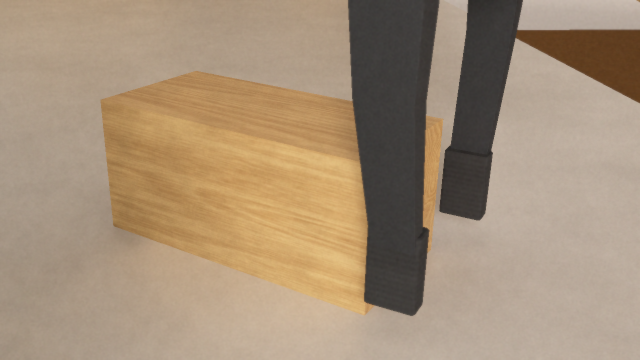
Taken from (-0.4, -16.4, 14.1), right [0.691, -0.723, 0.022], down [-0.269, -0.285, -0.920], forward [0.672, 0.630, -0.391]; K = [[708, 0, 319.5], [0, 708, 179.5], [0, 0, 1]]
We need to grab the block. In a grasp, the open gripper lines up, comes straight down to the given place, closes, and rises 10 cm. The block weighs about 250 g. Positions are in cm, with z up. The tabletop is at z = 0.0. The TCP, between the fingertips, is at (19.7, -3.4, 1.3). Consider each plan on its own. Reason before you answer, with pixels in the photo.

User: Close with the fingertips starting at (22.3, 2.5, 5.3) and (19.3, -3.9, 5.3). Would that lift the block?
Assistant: Open fingertips: (363, 101) and (445, 157)
Their height above the table: 5.3 cm
Way in: clear.
The fingers overlap it by 0.4 cm from their tips.
They meet a corner or a slope.
That's too steep for friction to hold.
Answer: No

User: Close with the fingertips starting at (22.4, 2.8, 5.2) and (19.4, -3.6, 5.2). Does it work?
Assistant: Open fingertips: (359, 103) and (439, 159)
Their height above the table: 5.2 cm
Way in: clear.
The fingers overlap it by 0.6 cm from their tips.
They meet a corner or a slope.
That's too steep for friction to hold.
Answer: No

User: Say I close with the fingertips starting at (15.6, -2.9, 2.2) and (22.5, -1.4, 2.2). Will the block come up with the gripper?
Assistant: Open fingertips: (351, 264) and (433, 194)
Their height above the table: 2.2 cm
Way in: clear.
The fingers overlap it by 3.5 cm from their tips.
Width at the pads: 5.7 cm
Once gripped, the pads press on it head-on.
Weight: about 250 g
Center of mass: (268, 175), 6.0 cm horizontally from the middle of where it's gripped
The pads can hold that.
Answer: Yes.

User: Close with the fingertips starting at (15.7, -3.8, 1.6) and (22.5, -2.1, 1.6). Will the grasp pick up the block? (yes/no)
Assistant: Open fingertips: (371, 288) and (446, 212)
Their height above the table: 1.6 cm
Way in: clear.
The fingers overlap it by 4.2 cm from their tips.
Width at the pads: 5.8 cm
Once gripped, the pads press on it head-on.
Weight: about 250 g
Center of mass: (268, 175), 6.2 cm horizontally from the middle of where it's gripped
The pads can hold that.
Answer: yes

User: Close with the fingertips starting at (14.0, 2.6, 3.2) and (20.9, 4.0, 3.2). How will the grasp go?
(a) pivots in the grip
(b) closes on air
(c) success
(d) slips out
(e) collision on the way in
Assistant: Open fingertips: (210, 202) and (313, 147)
Their height above the table: 3.2 cm
Way in: clear.
The fingers overlap it by 2.5 cm from their tips.
Width at the pads: 5.8 cm
Once gripped, the pads press on it head-on.
Weight: about 250 g
Center of mass: (268, 175), 0.3 cm horizontally from the middle of where it's gripped
The pads can hold that.
Answer: c

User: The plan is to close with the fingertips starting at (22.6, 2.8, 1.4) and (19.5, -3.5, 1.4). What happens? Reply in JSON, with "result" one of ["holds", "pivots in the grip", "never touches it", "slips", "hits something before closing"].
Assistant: Open fingertips: (356, 180) and (431, 250)
Their height above the table: 1.4 cm
Way in: clear.
The fingers overlap it by 4.3 cm from their tips.
They meet a corner or a slope.
That's too steep for friction to hold.
Answer: {"result": "slips"}

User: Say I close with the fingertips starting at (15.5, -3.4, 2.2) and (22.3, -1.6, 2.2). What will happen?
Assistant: Open fingertips: (360, 270) and (435, 196)
Their height above the table: 2.2 cm
Way in: clear.
The fingers overlap it by 3.5 cm from their tips.
Width at the pads: 5.8 cm
Once gripped, the pads press on it head-on.
Weight: about 250 g
Center of mass: (268, 175), 6.1 cm horizontally from the middle of where it's gripped
The pads can hold that.
Answer: It's held firmly, and lifts cleanly.
